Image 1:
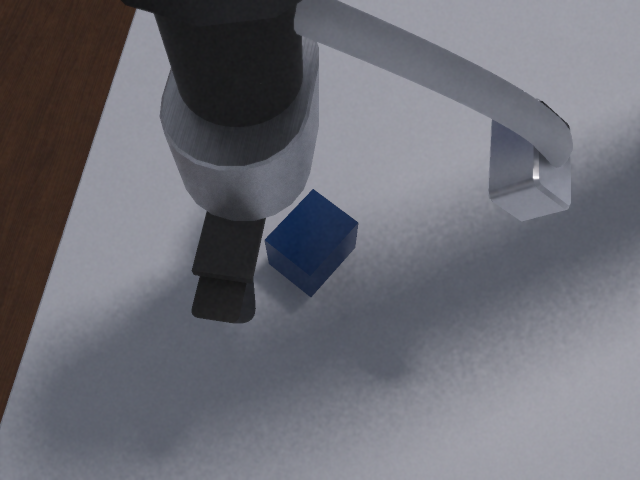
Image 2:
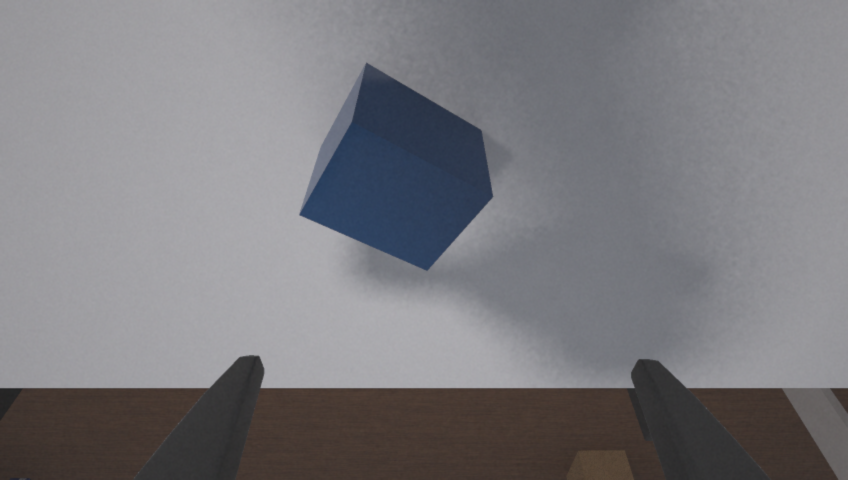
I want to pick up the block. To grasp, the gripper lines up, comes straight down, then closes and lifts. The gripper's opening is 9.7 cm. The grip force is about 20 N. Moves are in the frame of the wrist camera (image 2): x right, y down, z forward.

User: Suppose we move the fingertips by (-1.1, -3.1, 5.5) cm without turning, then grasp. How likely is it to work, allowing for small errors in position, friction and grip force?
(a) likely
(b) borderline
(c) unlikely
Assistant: c

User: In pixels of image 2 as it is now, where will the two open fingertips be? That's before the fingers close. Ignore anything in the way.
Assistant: (283, 242) and (540, 245)

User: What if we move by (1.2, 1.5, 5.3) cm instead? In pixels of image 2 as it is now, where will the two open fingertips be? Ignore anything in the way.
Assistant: (342, 366) and (601, 369)

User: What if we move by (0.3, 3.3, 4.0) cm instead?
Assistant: (309, 428) and (590, 430)

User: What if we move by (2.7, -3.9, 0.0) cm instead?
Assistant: (366, 212) and (737, 216)

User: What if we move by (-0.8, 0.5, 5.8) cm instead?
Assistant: (294, 336) and (547, 338)
